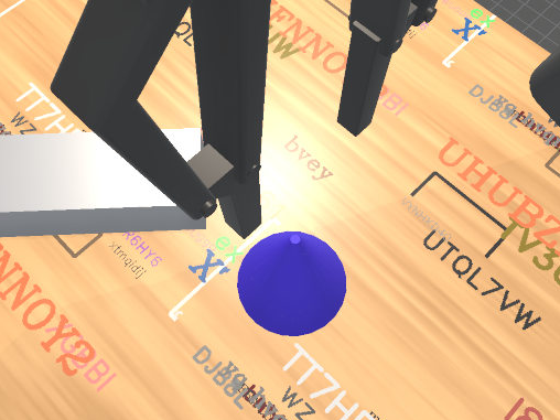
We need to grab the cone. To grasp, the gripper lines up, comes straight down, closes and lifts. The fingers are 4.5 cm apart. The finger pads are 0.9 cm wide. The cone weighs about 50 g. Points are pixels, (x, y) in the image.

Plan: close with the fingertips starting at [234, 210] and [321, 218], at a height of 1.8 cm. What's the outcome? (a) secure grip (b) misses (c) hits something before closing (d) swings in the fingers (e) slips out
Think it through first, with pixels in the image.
Way in: clear.
Between the pads: nothing. They close 0.4 cm to the side of it.
Answer: b
